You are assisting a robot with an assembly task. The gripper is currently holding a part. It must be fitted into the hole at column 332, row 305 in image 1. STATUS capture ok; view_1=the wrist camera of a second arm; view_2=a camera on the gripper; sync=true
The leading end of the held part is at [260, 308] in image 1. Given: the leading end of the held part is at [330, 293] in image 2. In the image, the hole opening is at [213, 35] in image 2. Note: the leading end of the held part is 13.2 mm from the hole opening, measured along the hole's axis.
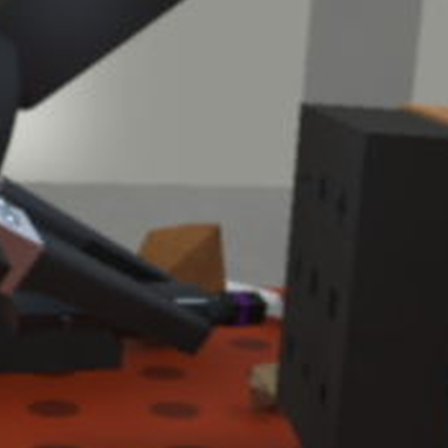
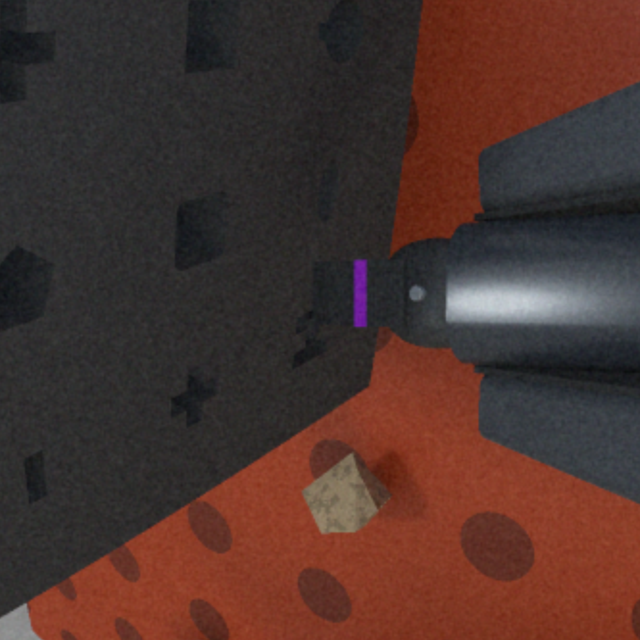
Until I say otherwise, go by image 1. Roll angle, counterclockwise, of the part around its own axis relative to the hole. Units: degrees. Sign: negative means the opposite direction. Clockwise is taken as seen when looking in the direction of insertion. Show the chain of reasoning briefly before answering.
Across its tip, its midline runs from [257, 319] to [263, 297]
Matched to the hole, that would run from [258, 321] to [261, 295]
So it's rolled about 16° clockwise
Answer: -16
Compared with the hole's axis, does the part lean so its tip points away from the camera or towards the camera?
Away
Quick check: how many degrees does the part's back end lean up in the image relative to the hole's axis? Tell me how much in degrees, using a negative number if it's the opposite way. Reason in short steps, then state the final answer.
Tip at [260, 308]
50 mm back along its center line: [91, 311]
If it were straight, that would be at [79, 301]
The difference has a component of 8.9 px down in the image
At about 3.76 px/mm, that's 8.9 / 3.76 = 2.4 mm
Its back end leans asin(2.4 / 50) = 3° that way, so its tip points up in the image
Answer: -3
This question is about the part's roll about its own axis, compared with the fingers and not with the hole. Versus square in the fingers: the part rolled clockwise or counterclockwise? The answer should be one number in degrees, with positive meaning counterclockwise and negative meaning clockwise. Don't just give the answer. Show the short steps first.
Across its tip, its midline runs from [257, 319] to [263, 297]
Square in the fingers, that would run from [257, 319] to [263, 297]
So it's rolled about 0°
Answer: 0
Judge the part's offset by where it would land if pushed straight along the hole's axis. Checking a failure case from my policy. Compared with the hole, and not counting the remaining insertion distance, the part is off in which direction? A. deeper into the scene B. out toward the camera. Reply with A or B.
A
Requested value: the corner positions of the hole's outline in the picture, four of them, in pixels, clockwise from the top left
[330, 286], [337, 294], [334, 325], [327, 317]
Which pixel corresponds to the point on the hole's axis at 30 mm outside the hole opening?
[215, 301]
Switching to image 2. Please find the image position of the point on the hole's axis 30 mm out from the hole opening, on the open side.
[459, 80]
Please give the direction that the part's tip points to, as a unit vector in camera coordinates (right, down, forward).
[-0.73, 0.01, 0.68]
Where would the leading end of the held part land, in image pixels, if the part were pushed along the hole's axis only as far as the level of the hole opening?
[248, 260]
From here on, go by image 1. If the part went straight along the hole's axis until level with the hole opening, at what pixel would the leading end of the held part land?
[306, 310]
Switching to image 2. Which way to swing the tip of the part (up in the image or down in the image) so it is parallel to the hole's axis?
Up
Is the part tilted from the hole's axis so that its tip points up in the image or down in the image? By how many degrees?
18 degrees down
